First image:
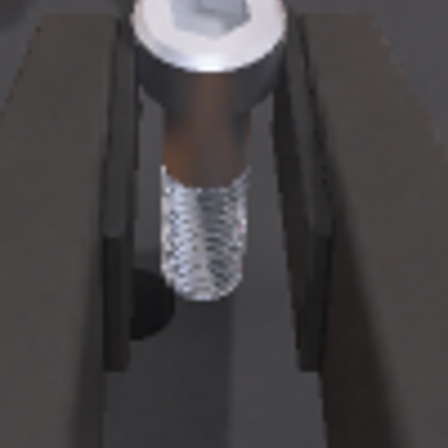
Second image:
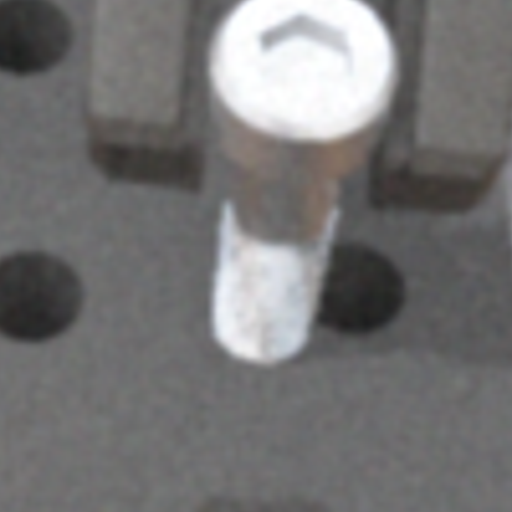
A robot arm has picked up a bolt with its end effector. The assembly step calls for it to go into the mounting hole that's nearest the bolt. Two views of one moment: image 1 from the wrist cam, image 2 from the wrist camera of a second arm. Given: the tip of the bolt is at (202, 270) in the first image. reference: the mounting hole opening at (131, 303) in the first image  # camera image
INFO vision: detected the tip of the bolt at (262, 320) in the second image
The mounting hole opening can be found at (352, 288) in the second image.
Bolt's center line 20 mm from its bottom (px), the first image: (206, 143)
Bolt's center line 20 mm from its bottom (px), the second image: (283, 188)
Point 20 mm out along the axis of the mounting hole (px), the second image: (381, 150)
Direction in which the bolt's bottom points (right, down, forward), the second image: [-0.01, 0.48, 0.88]
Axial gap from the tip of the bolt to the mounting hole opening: 0.0002 m
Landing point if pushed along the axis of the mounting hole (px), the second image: (262, 321)
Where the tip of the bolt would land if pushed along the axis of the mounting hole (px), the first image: (202, 271)

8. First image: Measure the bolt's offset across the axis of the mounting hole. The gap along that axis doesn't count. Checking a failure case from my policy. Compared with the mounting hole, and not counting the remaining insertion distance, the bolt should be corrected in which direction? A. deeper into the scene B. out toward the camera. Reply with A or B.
B

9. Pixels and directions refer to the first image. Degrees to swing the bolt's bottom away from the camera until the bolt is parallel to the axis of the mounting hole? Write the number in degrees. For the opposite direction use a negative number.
+1

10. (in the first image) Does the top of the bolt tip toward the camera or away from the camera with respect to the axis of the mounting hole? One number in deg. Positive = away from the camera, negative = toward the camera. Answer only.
+1

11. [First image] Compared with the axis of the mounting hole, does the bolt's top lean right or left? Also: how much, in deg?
0 degrees

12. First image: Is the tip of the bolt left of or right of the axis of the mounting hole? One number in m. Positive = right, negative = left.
+0.0070
